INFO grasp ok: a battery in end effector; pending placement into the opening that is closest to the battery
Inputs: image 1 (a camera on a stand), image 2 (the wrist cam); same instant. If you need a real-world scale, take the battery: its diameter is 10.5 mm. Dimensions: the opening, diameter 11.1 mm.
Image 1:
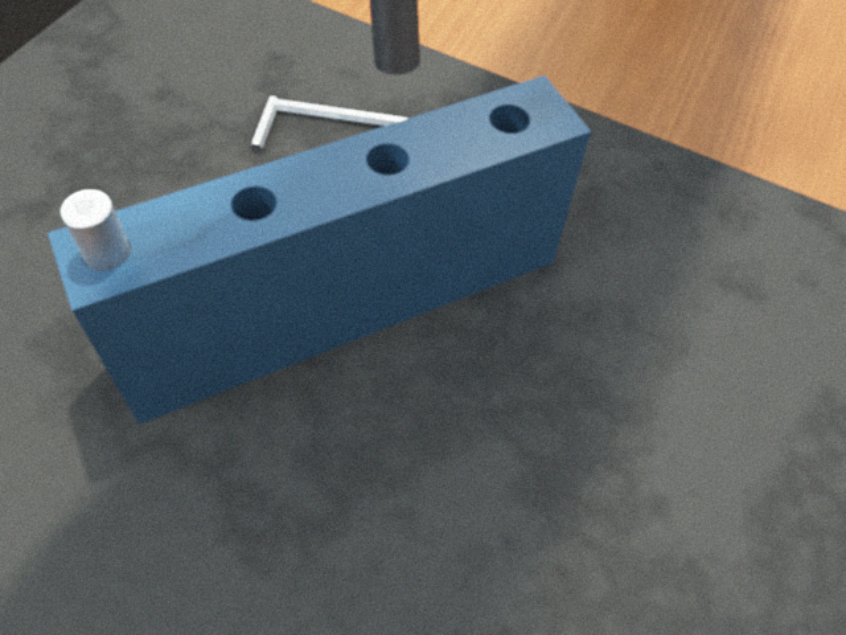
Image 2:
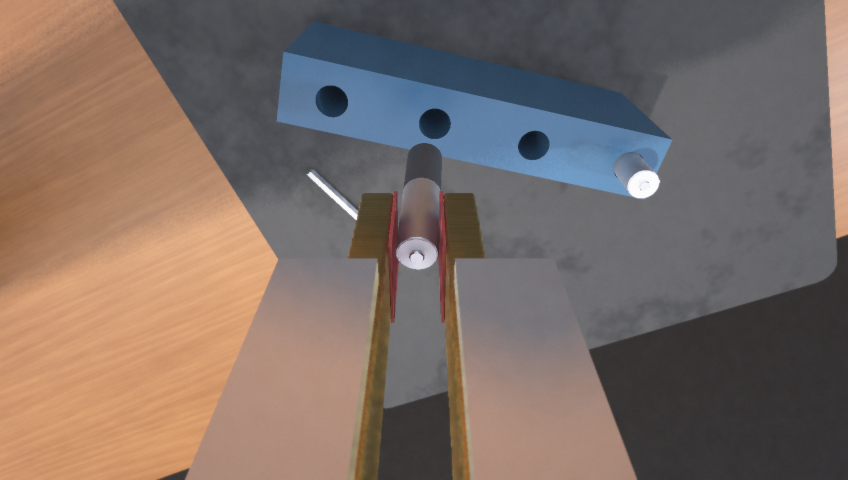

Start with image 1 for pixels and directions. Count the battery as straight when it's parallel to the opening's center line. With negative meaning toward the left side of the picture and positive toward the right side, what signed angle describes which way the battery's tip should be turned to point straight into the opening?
-4°
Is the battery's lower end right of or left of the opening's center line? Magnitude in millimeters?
right, 2.2 mm
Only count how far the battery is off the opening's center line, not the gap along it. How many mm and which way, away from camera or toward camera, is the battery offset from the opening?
2.9 mm away from the camera.
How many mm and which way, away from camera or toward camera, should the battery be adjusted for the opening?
2.9 mm toward the camera.
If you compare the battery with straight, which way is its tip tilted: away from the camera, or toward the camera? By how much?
Toward the camera, 9 degrees
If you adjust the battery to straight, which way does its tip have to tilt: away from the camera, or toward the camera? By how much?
Away from the camera, 9 degrees
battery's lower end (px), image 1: (397, 63)
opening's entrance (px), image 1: (387, 159)
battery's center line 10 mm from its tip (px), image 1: (395, 22)
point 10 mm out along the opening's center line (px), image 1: (387, 130)
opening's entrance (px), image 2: (434, 124)
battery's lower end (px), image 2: (424, 157)
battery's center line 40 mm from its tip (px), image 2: (417, 243)
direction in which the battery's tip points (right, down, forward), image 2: [0.04, -0.63, 0.77]
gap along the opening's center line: 27.9 mm
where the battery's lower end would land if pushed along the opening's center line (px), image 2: (424, 126)
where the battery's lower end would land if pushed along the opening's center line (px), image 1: (396, 151)
